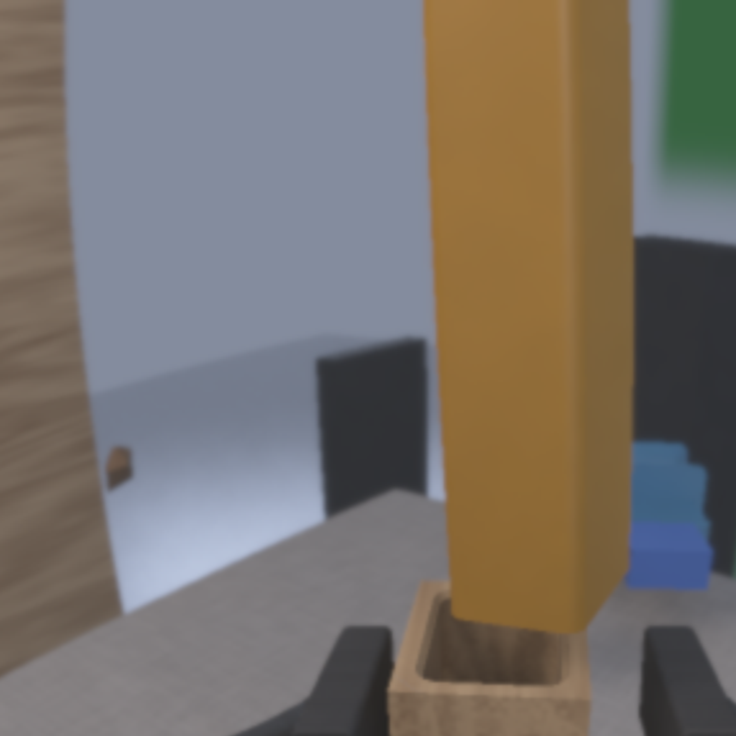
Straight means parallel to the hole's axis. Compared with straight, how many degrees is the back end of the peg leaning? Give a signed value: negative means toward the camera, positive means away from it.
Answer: +3°
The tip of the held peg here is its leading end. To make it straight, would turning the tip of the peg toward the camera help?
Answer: No
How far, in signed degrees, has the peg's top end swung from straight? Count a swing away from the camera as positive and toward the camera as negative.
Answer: +3°
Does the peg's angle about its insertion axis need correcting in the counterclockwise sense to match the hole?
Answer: Yes.
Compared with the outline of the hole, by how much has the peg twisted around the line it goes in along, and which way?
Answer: Clockwise, 19°.
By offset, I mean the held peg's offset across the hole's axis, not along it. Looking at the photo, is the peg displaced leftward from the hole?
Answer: No
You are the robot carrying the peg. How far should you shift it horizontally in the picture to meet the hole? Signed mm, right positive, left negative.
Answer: -6.7 mm
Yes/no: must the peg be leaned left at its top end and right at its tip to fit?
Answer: no
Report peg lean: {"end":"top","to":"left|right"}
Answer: {"end":"top","to":"left"}
